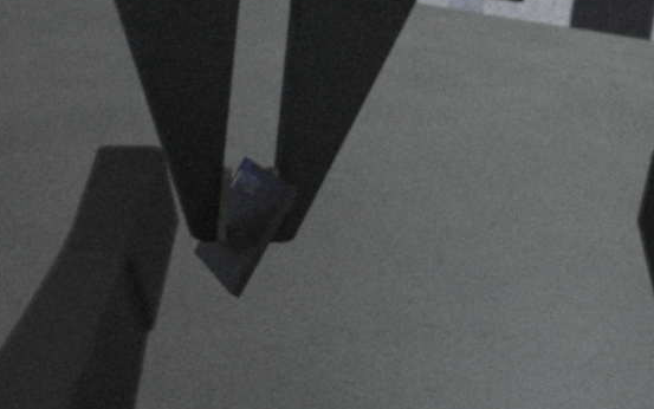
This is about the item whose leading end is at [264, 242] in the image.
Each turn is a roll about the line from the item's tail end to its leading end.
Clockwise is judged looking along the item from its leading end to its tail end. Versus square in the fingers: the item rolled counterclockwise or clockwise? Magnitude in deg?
24.8 degrees clockwise

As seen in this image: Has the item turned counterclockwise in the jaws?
no

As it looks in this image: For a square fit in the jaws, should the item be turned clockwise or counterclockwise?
counterclockwise
